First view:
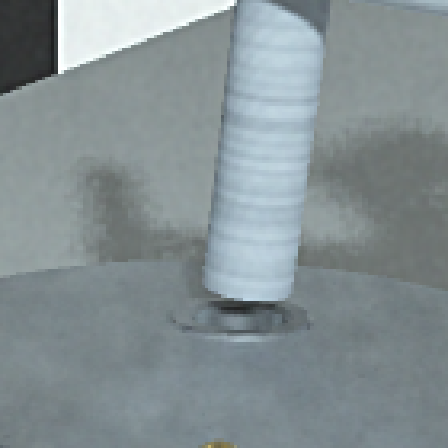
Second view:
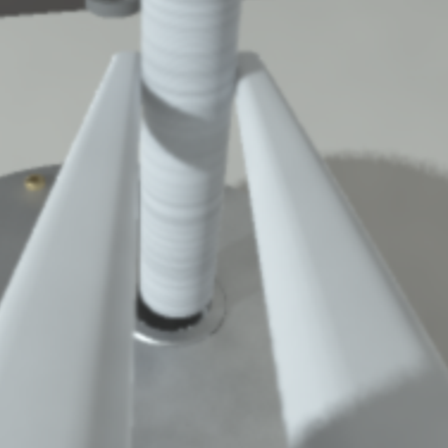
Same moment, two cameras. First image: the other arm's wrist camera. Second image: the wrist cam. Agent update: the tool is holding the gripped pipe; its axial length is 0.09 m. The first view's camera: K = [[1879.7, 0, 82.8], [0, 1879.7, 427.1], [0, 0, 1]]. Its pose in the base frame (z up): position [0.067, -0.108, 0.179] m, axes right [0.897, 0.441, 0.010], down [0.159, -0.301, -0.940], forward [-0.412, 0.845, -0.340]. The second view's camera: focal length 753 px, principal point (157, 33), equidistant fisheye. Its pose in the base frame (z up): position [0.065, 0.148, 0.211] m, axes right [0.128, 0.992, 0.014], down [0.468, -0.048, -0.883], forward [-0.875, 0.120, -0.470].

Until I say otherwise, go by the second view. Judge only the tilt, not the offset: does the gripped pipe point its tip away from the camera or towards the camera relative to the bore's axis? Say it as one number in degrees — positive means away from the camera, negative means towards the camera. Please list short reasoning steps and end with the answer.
If it were straight, the gripped pipe would be seen about 43° from end-on
It's seen about 37° from end-on
Its upper end leans 43 - 37 = 6° towards the camera, so its tip points away from the camera
So: +6

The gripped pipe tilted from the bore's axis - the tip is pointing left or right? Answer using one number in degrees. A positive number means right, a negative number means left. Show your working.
Tip at (177, 288)
50 mm back along its center line: (187, 94)
If it were straight, that would be at (185, 78)
The difference has a component of 2.0 px right
At about 6.22 px/mm, that's 2.0 / 6.22 = 0.3 mm
Its upper end leans asin(0.3 / 50) = 0° that way
So: 0

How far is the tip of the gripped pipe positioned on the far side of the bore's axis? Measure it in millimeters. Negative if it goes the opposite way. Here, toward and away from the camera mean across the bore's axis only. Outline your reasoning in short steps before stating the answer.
The second view: tip at (177, 288), bore at (170, 300)
The first view: tip at (247, 286), bore at (239, 314)
Let g be the gap along the axis, d the offset away from the second view's camera, and s the offset to the right in the second view
s ≈ 1.2 mm
In the second view it looks 2.6 mm out along the axis: 0.66 g + 0.75 d = 2.6
In the first view it looks 4.5 mm out along the axis: 0.96 g + 0.15 d + 0.24 s = 4.5
Solving: g = 4.5 mm, d = -0.5 mm
So: -0.5
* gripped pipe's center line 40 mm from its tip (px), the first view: (278, 38)
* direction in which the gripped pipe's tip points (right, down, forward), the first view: [-0.09, 0.92, 0.38]
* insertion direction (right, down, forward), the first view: [-0.01, 0.94, 0.34]
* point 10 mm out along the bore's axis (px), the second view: (171, 267)
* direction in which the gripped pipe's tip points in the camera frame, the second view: [-0.02, 0.84, 0.55]
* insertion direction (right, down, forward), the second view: [-0.01, 0.88, 0.47]
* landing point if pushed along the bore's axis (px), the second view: (176, 302)
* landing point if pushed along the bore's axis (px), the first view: (246, 312)
